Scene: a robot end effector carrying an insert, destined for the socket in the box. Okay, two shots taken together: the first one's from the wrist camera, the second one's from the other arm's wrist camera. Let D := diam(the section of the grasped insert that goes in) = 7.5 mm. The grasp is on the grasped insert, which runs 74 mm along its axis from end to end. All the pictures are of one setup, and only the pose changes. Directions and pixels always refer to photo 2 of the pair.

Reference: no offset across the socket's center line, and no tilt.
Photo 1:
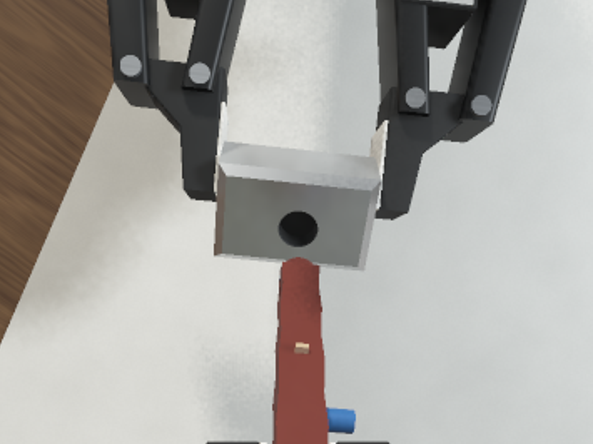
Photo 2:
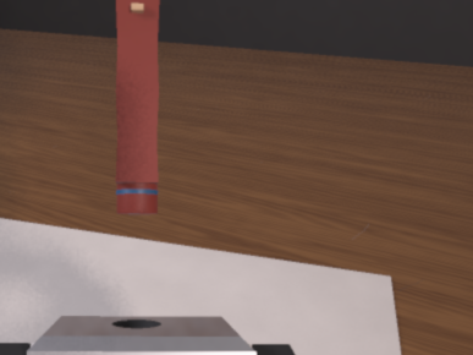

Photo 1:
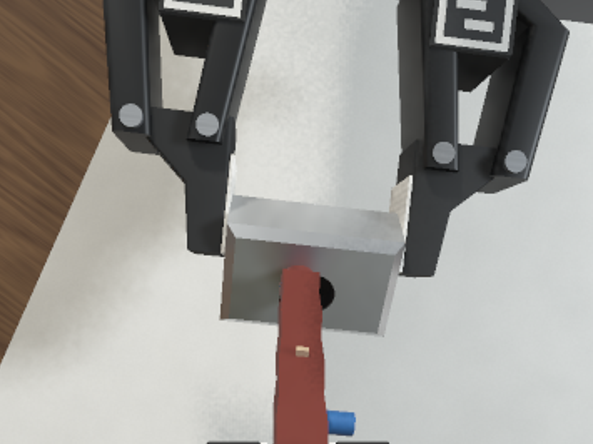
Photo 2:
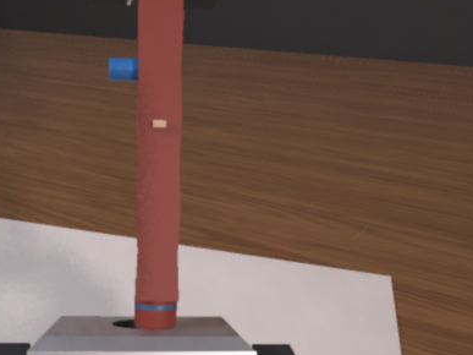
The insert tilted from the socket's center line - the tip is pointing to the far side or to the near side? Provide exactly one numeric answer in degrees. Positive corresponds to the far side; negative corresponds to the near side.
+2

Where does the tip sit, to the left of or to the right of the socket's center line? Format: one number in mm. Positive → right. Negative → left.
+3.4

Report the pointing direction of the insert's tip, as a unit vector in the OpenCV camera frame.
[-0.01, 1.00, 0.08]

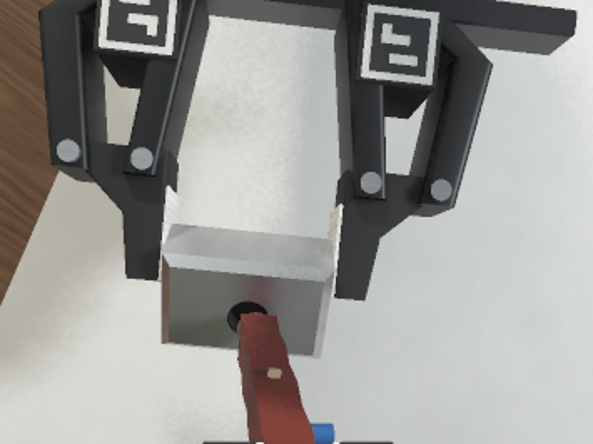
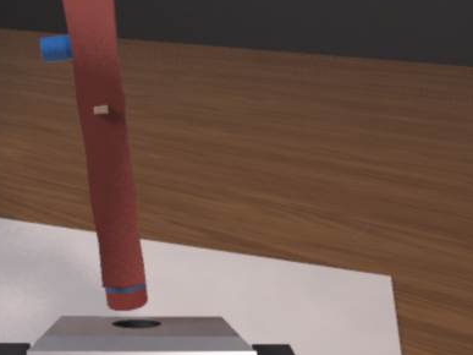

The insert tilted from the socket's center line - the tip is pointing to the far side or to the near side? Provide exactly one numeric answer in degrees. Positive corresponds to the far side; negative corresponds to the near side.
+13

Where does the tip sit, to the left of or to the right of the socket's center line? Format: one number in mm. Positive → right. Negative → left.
-1.6

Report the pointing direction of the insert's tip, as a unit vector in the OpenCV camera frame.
[0.11, 0.96, 0.28]

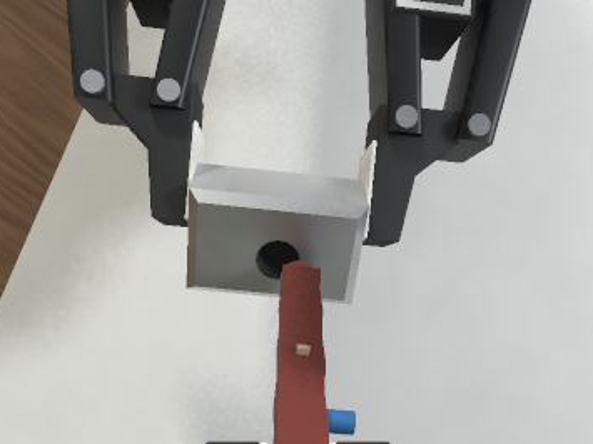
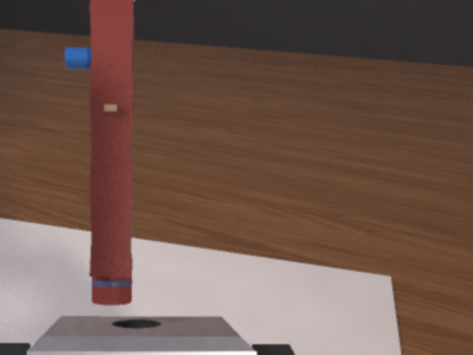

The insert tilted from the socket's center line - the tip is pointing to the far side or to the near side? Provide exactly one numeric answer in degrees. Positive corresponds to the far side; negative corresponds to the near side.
0

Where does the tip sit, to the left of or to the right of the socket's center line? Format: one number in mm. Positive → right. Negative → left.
-4.6

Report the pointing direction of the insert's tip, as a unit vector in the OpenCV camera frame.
[-0.01, 1.00, 0.06]

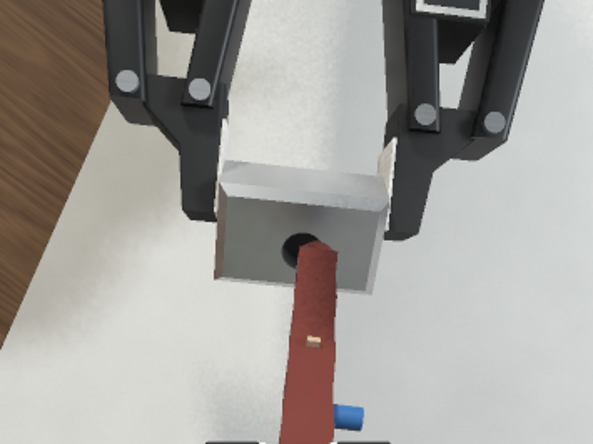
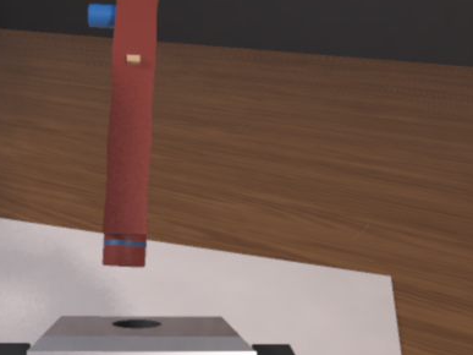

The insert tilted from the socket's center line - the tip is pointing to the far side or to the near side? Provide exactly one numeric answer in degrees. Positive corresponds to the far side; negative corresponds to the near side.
-5

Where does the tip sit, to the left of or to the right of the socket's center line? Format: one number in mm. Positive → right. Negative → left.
-2.3

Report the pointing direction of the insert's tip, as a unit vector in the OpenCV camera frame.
[-0.05, 1.00, -0.05]
